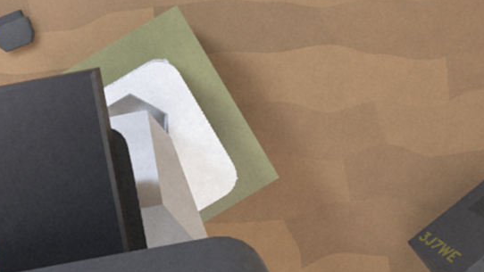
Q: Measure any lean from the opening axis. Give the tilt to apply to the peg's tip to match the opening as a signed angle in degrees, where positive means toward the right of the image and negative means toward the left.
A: +1.6°
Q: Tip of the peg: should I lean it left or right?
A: Right.
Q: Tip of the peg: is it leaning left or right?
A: Left.
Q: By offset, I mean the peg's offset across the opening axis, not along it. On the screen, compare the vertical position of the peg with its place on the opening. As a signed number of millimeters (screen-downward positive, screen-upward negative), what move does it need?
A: -3.5 mm
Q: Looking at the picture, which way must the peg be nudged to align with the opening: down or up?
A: Up
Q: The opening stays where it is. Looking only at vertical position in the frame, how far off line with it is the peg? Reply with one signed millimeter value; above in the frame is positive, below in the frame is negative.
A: -3.5 mm
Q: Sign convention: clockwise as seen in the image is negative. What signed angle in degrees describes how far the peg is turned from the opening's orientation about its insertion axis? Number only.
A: -19.9
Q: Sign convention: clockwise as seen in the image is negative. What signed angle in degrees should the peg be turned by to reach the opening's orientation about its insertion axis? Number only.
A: 19.9
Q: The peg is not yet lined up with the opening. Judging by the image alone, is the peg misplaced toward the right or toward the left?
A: Toward the right
